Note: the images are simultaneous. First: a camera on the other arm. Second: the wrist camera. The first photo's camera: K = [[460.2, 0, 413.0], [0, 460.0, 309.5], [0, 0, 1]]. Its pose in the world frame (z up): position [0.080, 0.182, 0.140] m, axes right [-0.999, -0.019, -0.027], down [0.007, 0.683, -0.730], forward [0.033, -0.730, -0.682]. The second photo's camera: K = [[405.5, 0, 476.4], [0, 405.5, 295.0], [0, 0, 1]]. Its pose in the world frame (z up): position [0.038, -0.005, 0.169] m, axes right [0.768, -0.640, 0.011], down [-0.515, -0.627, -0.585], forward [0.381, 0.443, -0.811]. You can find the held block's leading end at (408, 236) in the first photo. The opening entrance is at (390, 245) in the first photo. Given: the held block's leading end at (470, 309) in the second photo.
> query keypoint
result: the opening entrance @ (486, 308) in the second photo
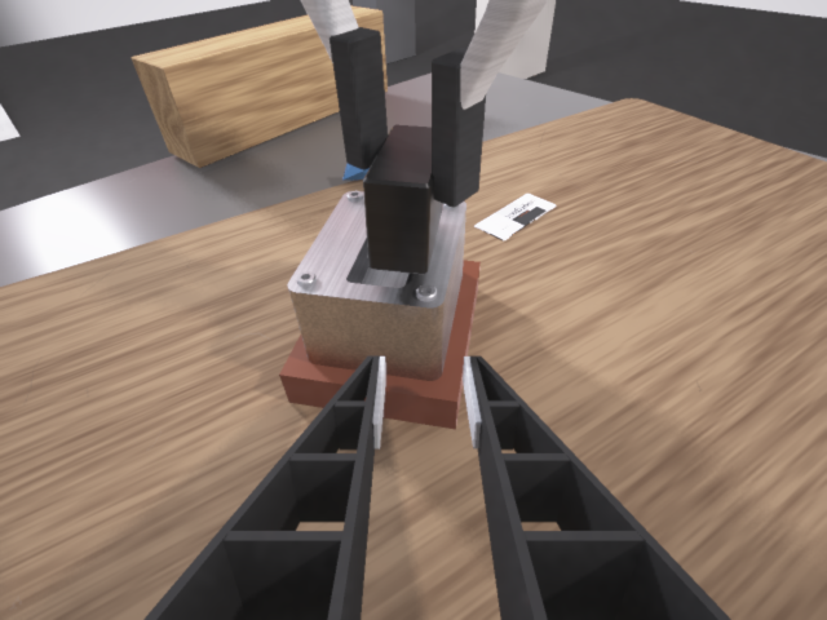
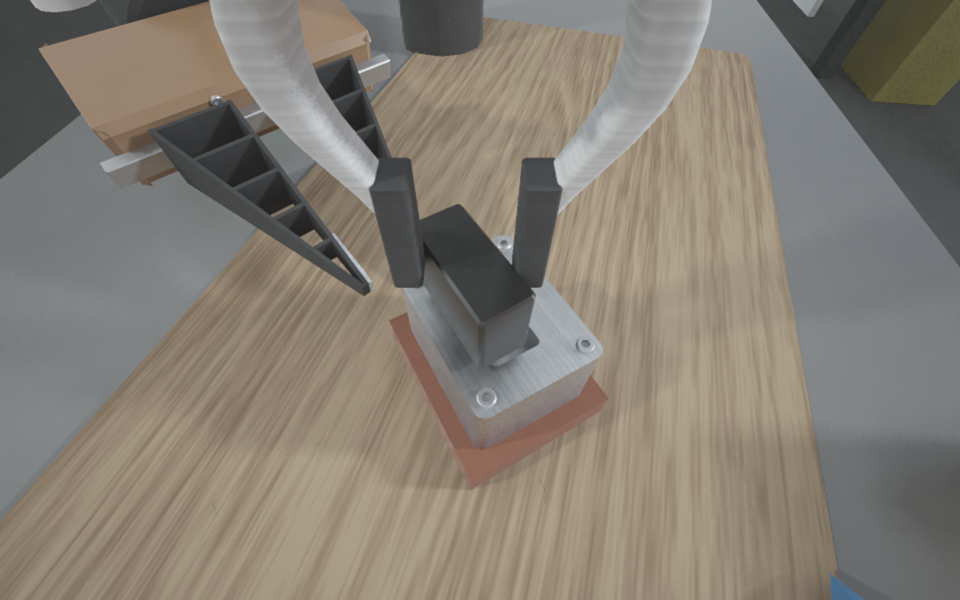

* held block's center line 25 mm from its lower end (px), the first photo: (409, 163)
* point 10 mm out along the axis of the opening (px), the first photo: (388, 220)
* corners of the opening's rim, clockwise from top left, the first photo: (379, 211), (428, 215), (403, 288), (344, 282)
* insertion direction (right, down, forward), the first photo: [0.03, 0.73, 0.68]
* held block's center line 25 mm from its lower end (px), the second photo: (469, 265)
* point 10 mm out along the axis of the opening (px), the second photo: (487, 292)
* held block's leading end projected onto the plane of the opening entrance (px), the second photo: (470, 316)
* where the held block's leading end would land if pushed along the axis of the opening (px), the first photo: (409, 247)
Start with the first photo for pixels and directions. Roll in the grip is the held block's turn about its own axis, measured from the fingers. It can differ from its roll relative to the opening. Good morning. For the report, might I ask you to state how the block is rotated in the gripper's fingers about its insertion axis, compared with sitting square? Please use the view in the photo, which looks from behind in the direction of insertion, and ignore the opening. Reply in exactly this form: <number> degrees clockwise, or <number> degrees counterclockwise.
32 degrees counterclockwise
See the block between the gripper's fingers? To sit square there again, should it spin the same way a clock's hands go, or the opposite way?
It should spin the same way as a clock's hands, by 32°.
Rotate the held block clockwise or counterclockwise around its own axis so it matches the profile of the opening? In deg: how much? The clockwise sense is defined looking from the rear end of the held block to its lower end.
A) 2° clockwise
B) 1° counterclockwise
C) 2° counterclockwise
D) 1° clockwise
A
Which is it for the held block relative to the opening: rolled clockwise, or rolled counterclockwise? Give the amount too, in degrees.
counterclockwise, 2°
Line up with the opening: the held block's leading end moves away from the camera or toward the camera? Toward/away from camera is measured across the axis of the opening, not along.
away
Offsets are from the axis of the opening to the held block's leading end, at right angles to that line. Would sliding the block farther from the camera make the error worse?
No
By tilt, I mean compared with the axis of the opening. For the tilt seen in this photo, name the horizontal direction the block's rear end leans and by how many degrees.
Right, 2°
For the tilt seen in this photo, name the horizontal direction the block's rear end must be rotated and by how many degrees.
Left, 2°
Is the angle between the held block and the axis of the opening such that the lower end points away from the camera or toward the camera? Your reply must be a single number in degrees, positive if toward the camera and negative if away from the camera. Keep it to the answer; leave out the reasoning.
+2
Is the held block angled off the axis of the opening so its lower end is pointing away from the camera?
no
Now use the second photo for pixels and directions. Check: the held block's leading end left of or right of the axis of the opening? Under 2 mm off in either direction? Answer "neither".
left
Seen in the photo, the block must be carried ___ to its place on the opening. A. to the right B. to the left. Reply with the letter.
A
